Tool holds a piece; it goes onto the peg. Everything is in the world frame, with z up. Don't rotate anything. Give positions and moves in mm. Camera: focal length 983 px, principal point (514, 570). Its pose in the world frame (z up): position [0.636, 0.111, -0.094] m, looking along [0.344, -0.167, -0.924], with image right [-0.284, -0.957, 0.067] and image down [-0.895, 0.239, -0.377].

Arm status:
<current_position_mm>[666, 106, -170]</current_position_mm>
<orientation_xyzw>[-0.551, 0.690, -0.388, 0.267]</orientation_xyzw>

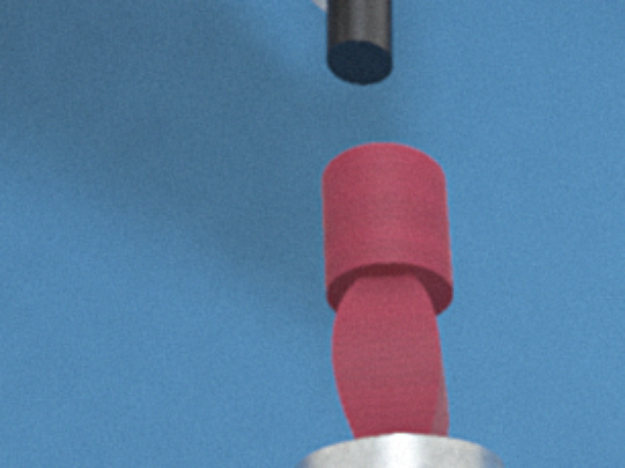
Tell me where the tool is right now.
[666, 106, -170]

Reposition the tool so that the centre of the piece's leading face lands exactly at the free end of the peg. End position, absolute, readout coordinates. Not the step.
[678, 105, -168]
